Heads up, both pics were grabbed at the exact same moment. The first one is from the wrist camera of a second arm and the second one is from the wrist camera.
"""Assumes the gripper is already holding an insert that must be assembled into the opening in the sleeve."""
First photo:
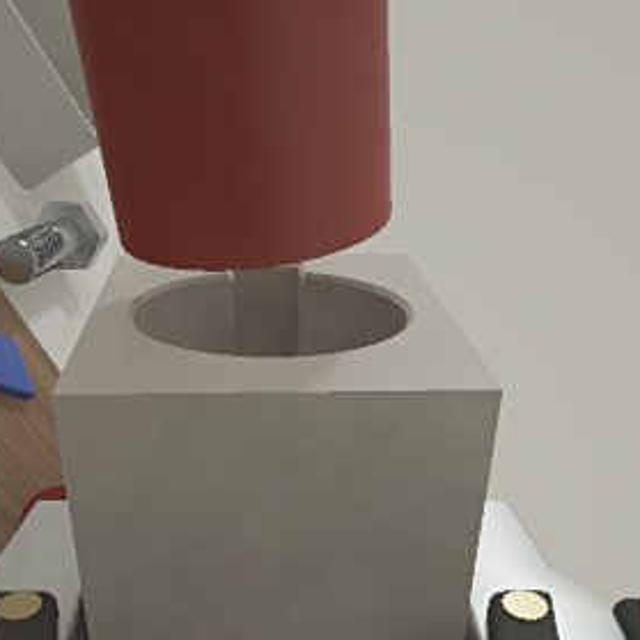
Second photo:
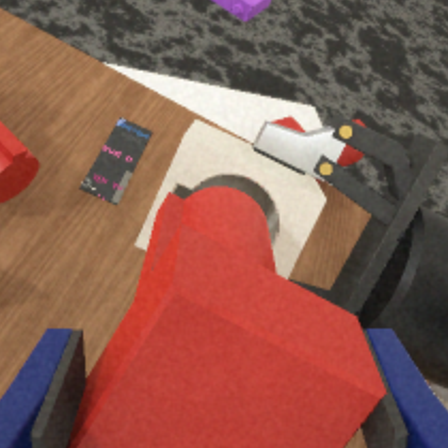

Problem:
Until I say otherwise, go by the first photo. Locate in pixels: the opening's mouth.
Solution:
(270, 307)
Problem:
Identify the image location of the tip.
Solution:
(255, 220)
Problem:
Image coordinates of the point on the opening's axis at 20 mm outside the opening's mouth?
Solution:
(270, 111)
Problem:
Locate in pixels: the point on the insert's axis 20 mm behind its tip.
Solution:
(230, 7)
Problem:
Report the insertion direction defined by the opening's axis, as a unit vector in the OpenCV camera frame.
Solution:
[-0.01, 0.84, 0.54]
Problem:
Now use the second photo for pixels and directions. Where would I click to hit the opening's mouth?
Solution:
(229, 222)
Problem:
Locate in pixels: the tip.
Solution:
(219, 232)
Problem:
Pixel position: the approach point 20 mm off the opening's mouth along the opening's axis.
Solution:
(227, 242)
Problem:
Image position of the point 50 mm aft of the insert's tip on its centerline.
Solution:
(219, 326)
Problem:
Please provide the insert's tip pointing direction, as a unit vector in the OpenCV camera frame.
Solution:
[0.00, -0.26, 0.97]
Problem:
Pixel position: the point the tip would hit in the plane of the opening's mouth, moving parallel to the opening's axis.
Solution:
(220, 224)
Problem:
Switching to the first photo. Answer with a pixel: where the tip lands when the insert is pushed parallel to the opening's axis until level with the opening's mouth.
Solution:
(256, 301)
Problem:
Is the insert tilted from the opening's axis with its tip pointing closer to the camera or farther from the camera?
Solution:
Farther
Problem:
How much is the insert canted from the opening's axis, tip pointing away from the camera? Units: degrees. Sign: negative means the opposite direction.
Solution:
6
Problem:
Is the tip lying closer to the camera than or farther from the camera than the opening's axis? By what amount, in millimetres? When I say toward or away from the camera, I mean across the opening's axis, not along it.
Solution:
Farther, 2.3 mm
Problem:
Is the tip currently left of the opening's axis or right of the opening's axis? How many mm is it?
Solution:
Left, 1.7 mm
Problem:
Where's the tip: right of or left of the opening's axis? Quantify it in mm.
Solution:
Left, 1.7 mm
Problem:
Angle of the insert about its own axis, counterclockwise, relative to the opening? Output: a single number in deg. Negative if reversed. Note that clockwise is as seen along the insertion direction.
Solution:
-6
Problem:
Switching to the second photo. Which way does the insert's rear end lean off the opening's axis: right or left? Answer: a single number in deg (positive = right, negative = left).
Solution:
3
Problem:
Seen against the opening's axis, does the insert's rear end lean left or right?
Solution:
Right
